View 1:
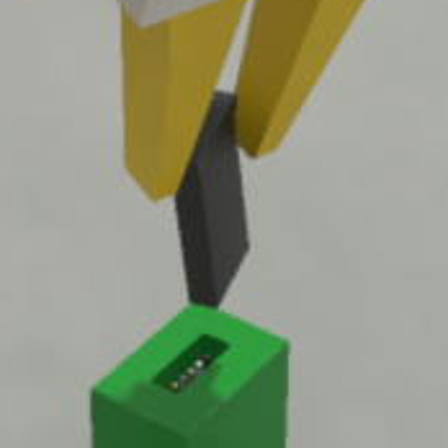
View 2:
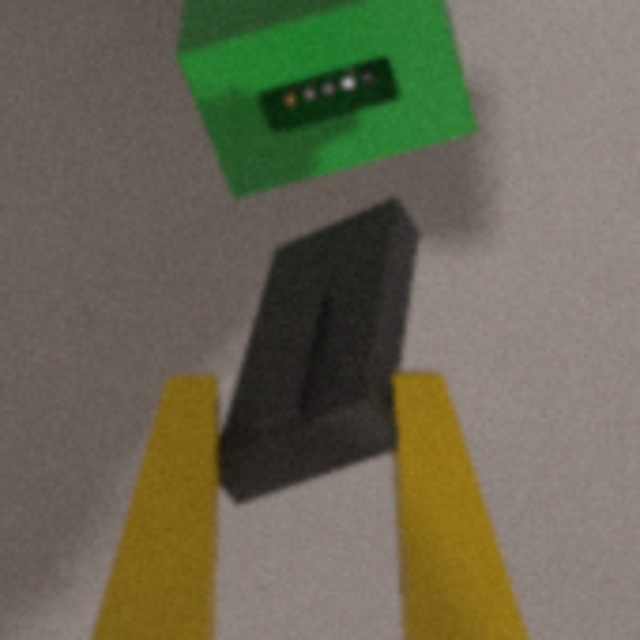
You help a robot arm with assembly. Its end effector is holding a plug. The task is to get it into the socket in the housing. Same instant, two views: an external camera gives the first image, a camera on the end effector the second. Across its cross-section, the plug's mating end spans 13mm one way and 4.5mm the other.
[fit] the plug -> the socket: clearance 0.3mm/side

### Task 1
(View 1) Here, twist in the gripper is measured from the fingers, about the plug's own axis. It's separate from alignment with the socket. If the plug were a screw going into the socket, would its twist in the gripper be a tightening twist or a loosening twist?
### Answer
It would be a loosening twist of 30.9 degrees.
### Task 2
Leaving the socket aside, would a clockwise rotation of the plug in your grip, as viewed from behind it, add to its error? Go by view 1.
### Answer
No
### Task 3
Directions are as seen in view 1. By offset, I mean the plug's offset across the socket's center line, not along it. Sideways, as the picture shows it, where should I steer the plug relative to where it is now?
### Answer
Further left
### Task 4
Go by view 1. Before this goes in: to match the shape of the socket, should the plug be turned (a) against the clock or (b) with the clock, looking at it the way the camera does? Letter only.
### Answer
b
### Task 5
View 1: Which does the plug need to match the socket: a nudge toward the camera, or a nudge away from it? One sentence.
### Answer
It needs a nudge away from the camera.
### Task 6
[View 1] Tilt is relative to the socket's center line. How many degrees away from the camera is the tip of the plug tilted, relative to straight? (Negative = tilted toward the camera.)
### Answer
7.1°
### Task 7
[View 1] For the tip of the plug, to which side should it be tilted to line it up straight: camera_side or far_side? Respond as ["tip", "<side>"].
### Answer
["tip", "camera_side"]
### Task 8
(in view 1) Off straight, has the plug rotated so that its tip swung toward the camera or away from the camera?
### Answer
Away from the camera
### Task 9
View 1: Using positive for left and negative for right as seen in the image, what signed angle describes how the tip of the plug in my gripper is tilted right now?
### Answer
-5.8°
